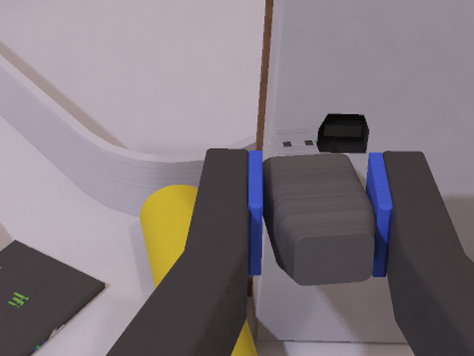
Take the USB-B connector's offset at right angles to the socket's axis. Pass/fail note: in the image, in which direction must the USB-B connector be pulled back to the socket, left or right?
Right
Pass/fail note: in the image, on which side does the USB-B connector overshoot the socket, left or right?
Left
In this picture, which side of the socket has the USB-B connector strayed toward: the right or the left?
It has strayed toward the left.
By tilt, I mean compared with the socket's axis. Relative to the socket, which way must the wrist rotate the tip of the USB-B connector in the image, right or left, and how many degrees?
Right, 7 degrees
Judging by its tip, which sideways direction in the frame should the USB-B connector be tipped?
Right
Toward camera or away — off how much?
2 mm toward the camera.
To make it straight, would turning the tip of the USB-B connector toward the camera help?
Yes
